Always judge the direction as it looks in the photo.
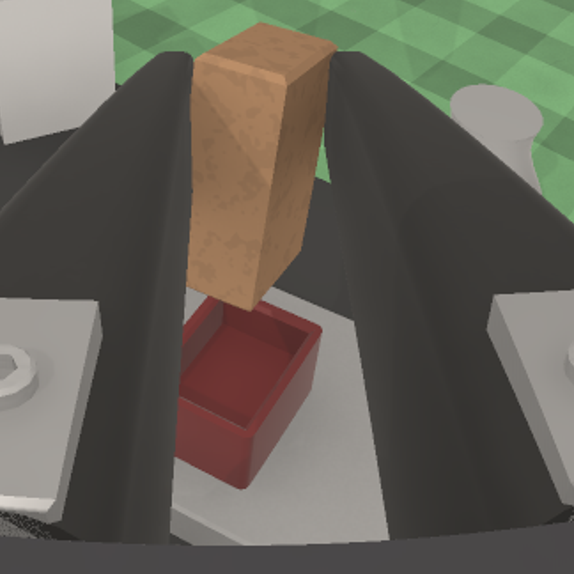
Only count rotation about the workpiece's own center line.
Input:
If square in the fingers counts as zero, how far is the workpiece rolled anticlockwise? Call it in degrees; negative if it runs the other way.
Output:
-26
